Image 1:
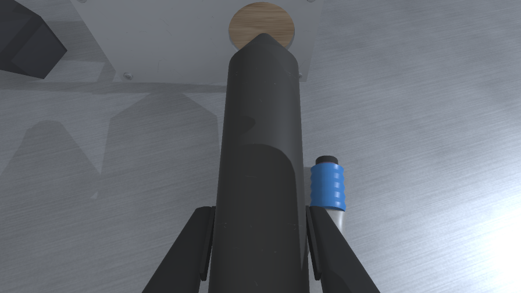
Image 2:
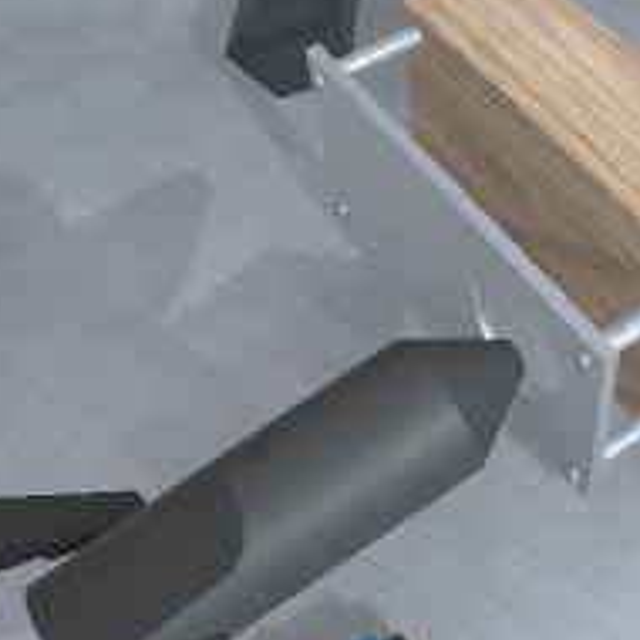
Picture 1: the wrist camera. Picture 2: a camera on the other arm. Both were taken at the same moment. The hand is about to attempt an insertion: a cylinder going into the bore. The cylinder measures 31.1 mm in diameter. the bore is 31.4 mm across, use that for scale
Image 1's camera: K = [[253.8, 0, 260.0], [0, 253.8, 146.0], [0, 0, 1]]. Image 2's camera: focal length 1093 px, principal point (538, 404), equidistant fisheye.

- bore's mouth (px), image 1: (261, 34)
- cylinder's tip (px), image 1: (264, 39)
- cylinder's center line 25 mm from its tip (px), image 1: (263, 82)
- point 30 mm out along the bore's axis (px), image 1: (262, 81)
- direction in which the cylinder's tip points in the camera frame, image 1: [0.02, -0.91, 0.40]
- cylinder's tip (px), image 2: (515, 353)
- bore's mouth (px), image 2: (515, 342)
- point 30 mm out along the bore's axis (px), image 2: (391, 418)
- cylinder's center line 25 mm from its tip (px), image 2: (413, 421)
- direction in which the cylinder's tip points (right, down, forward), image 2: [0.81, -0.55, 0.22]
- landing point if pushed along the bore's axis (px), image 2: (519, 351)
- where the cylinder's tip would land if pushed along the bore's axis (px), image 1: (264, 38)
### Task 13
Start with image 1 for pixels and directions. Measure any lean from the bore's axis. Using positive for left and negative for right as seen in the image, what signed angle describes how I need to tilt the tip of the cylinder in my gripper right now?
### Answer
1.6°
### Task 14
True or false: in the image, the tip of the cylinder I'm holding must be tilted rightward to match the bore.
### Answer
False
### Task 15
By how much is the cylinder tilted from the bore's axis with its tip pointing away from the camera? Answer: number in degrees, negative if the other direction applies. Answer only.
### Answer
-6.6
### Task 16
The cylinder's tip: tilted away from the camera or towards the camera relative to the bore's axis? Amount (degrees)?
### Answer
6.6° towards
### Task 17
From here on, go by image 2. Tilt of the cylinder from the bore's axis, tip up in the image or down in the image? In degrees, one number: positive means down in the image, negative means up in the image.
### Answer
-1.9
